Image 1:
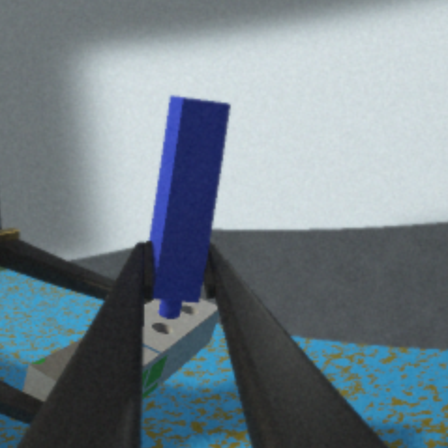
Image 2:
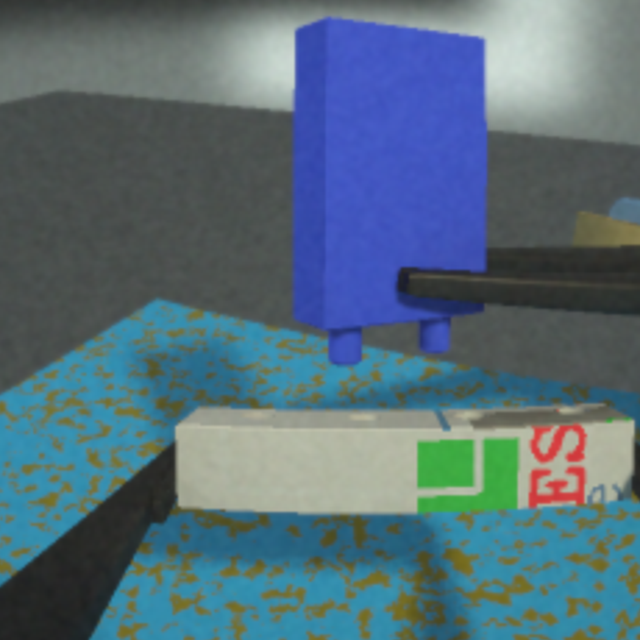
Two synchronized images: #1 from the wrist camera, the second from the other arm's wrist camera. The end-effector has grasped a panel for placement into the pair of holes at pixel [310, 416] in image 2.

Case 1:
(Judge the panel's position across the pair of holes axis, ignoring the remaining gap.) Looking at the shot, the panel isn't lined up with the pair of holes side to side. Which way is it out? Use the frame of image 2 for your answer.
Right
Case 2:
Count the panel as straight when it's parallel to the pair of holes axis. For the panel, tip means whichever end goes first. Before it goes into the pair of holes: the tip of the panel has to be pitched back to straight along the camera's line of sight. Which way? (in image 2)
Toward the lens
